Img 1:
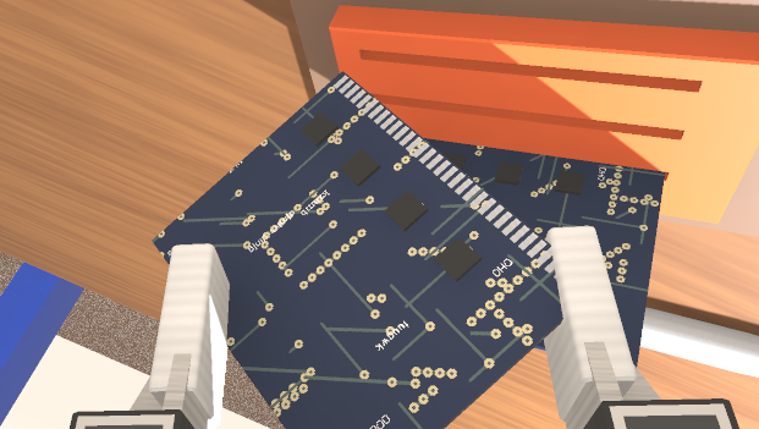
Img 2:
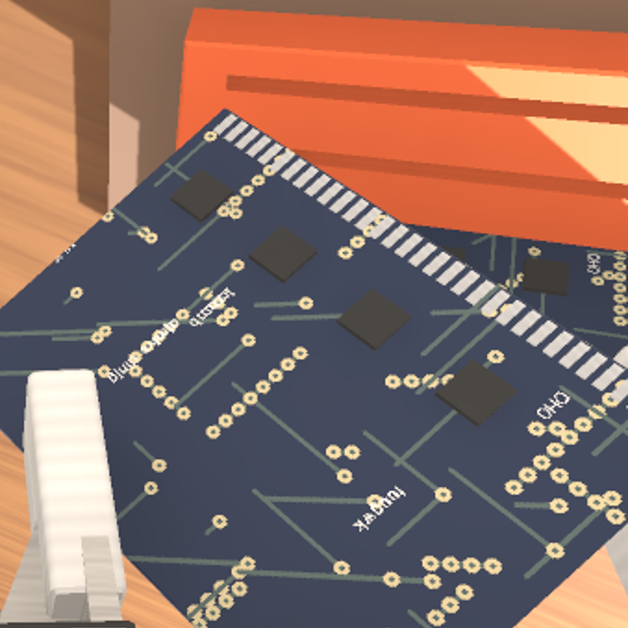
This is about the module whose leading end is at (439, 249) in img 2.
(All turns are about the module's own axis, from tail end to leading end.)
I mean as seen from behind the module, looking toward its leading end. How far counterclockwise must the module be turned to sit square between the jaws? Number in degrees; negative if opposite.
-20.6
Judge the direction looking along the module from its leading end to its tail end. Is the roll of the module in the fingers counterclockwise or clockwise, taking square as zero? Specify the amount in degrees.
clockwise, 20.6°
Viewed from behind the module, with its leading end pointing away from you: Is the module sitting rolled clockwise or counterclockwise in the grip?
counterclockwise
